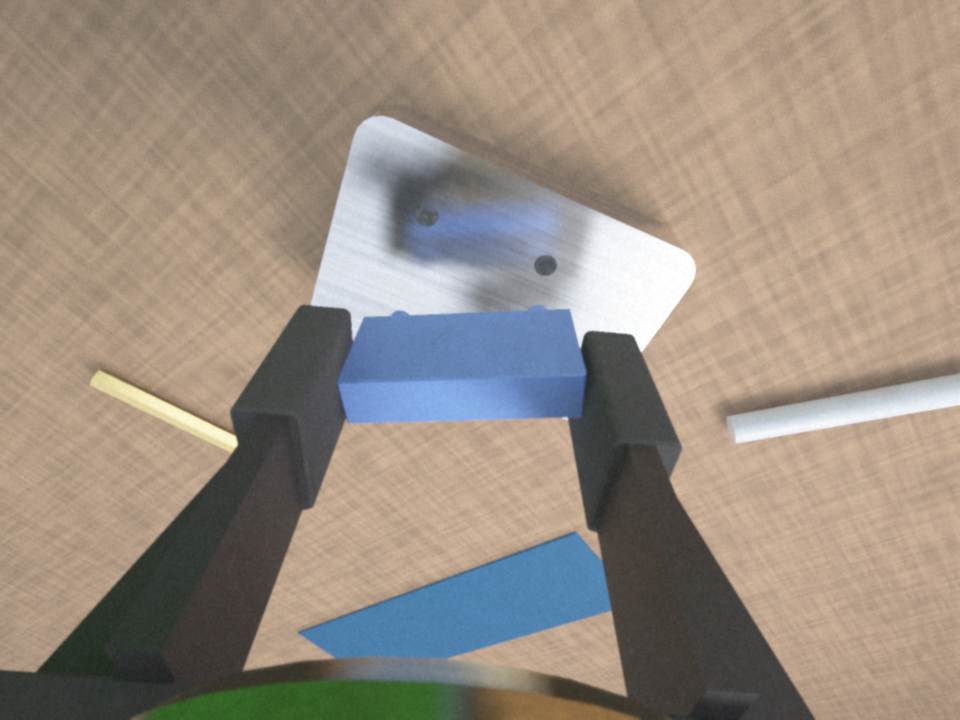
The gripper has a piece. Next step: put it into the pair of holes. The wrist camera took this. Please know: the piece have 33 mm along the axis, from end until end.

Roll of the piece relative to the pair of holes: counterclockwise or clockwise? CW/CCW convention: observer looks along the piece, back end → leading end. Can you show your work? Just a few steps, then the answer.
Across its leading end, its midline runs from (391, 318) to (548, 312)
Matched to the pair of holes, that would run from (393, 287) to (539, 342)
So it's rolled about 26° counterclockwise
Final answer: Counterclockwise

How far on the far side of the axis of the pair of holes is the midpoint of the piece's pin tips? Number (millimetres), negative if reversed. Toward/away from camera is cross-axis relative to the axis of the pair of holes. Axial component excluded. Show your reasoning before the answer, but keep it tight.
Leading end at (468, 315), pair of holes at (487, 240)
Gap along the axis ≈ 17.2 mm
Pushed straight in, it lands at (474, 284)
Its miss has a component of 45.6 px away from the camera
Scale that way ≈ 3.57 px/mm
Offset = 45.6 / 3.57 = 12.8 mm
Final answer: +12.8

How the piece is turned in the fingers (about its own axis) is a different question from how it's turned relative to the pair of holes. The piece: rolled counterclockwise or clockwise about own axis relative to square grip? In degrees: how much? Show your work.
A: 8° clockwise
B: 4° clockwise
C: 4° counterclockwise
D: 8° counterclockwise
Across its leading end, its midline runs from (391, 318) to (548, 312)
Square in the fingers, that would run from (390, 308) to (547, 322)
So it's rolled about 8° counterclockwise
Final answer: D

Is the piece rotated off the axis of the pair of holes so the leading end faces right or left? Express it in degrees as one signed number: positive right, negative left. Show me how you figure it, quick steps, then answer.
Leading end at (468, 315)
30 mm back along its center line: (462, 392)
If it were straight, that would be at (455, 391)
The difference has a component of 6.9 px right
At about 5.2 px/mm, that's 6.9 / 5.2 = 1.3 mm
Its back end leans asin(1.3 / 30) = 2° that way, so its leading end points left
Final answer: -2

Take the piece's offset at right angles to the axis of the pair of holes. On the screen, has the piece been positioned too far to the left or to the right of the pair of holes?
It has been positioned too far to the left.

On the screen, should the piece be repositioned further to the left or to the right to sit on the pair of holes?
It should be repositioned further to the right.

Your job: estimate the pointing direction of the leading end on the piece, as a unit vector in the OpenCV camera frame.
[0.02, -0.56, 0.83]

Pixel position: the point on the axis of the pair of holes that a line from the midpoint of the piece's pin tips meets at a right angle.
(483, 268)
